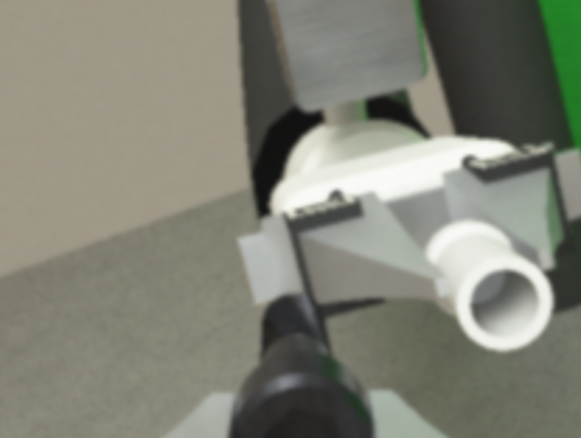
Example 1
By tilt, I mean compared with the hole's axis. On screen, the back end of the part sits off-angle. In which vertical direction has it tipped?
Down

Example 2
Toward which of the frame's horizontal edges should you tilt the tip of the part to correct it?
Toward the bottom edge

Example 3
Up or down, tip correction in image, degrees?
Down 3°

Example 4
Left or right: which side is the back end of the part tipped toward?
Right

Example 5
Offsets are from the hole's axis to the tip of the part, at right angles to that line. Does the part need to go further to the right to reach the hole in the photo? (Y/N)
Y

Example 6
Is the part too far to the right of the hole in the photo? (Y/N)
N

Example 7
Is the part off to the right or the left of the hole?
It's off to the left.

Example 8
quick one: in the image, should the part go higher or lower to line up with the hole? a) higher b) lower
a

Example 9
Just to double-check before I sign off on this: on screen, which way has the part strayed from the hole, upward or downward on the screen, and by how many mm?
Downward, 1.4 mm
